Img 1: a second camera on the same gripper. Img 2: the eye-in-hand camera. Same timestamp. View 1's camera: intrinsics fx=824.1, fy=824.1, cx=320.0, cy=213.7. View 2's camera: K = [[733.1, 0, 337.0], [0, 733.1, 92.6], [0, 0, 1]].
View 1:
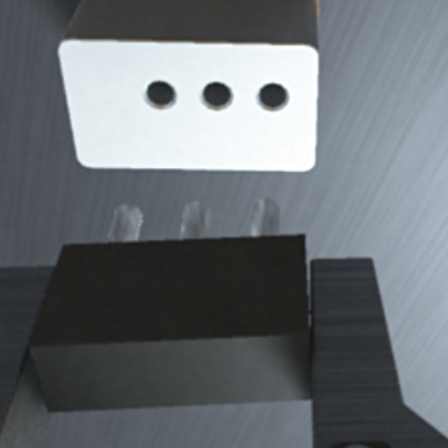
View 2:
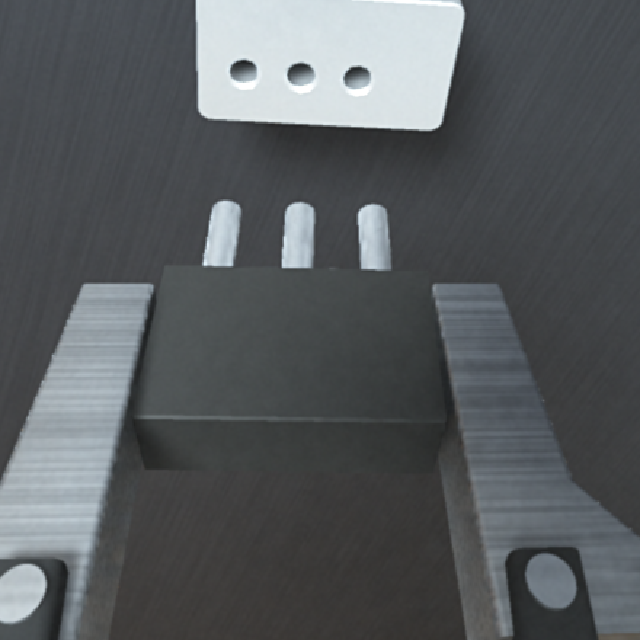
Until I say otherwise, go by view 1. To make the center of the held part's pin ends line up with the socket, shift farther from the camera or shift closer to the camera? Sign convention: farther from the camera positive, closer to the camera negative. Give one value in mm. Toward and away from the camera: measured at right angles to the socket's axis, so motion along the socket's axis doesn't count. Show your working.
View 1: leading end at (197, 212), socket at (216, 95)
View 2: leading end at (300, 212), socket at (301, 77)
Let g be the gap along the axis, d the offset away from view 1's camera, and s the offset to the right in view 1
s ≈ 0.0 mm
In view 1 it looks 20.5 mm out along the axis: 0.51 g + 0.86 d = 20.5
In view 2 it looks 22.3 mm out along the axis: 0.54 g - 0.82 d - 0.2 s = 22.3
Solving: g = 40.8 mm, d = -0.3 mm
So: 0.3

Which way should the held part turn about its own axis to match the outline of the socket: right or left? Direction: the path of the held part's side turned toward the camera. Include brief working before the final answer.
Across its leading end, its midline runs from (115, 216) to (278, 209)
Matched to the socket, that would run from (115, 212) to (278, 212)
So it's rolled about 3° left
So: right

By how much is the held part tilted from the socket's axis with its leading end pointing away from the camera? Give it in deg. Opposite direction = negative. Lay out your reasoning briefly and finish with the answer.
If it were straight, the held part would be seen about 38° from end-on
It's seen about 35° from end-on
Its tail end leans 38 - 35 = 3° closer to the camera, so its leading end points farther from the camera
So: 3

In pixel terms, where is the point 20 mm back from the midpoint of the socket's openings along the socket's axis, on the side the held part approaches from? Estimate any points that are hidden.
(208, 147)

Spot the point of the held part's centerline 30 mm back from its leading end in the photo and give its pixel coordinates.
(181, 329)

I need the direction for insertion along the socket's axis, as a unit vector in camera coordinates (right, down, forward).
[-0.02, -0.62, 0.79]

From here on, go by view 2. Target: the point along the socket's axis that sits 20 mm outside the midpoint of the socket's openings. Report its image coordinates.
(300, 134)

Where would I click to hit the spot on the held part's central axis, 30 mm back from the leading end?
(292, 380)

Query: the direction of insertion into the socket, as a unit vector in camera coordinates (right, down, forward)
[-0.04, -0.56, 0.83]

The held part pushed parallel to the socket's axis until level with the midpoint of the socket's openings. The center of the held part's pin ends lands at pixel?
(301, 78)

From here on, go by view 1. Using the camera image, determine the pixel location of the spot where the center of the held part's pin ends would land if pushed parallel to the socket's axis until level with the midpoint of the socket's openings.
(216, 95)
